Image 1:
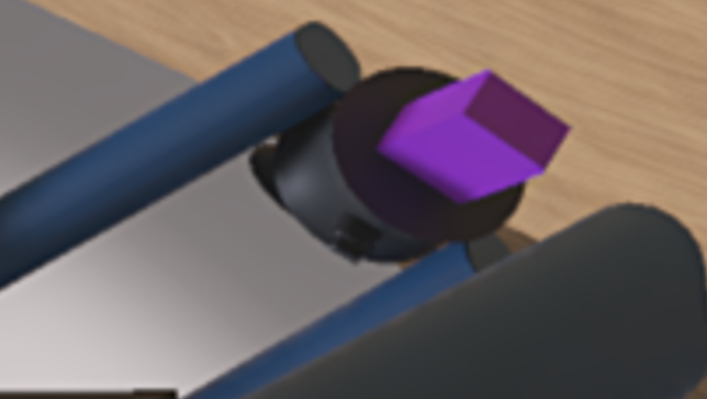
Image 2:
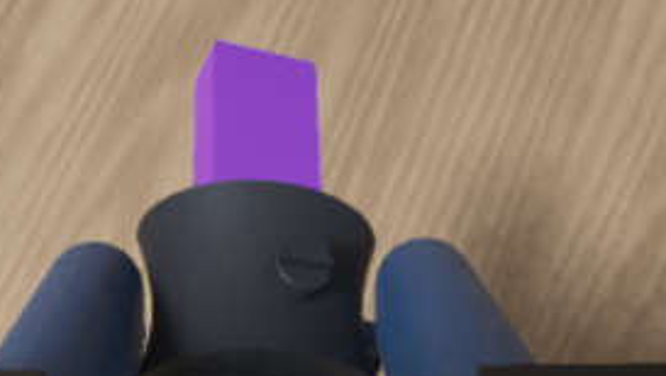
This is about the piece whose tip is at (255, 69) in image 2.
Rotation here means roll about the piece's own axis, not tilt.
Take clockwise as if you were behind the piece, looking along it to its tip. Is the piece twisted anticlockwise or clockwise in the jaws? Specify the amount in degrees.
clockwise, 20°
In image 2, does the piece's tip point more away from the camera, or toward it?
away
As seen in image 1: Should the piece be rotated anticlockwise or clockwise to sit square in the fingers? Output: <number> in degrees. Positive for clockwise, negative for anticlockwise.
+20
